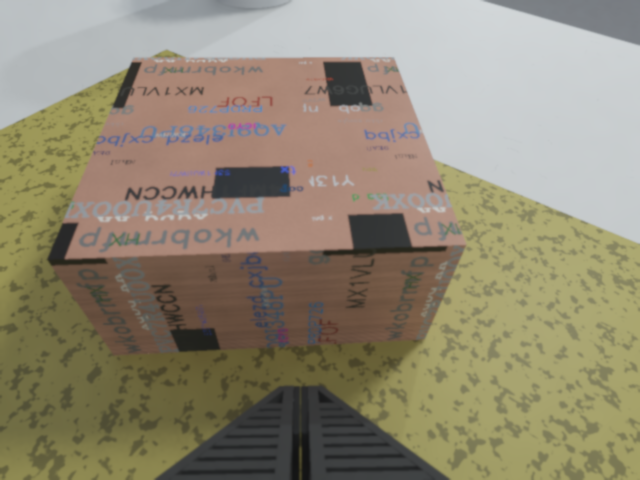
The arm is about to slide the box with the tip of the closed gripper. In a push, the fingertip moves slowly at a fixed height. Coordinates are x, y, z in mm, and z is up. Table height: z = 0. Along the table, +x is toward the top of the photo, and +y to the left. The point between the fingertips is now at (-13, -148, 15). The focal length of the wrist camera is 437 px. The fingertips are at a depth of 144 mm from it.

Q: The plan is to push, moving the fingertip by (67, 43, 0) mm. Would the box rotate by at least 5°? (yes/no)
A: yes

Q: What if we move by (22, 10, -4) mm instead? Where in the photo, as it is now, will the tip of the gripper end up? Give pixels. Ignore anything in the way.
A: (276, 349)

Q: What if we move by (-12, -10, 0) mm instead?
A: (331, 443)

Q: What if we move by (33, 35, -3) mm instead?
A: (211, 321)
